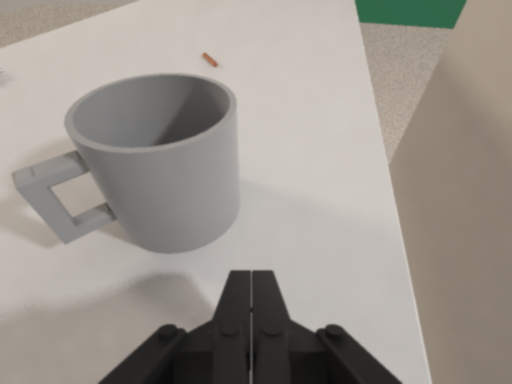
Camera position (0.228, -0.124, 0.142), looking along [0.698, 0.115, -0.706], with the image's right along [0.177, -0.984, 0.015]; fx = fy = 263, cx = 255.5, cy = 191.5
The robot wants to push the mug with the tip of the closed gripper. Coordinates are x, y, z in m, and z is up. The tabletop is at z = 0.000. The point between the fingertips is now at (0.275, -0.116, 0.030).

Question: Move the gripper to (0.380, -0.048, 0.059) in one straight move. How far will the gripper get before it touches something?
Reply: About 0.046 m

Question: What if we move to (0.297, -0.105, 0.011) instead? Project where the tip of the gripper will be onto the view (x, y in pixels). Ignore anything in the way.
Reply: (240, 269)
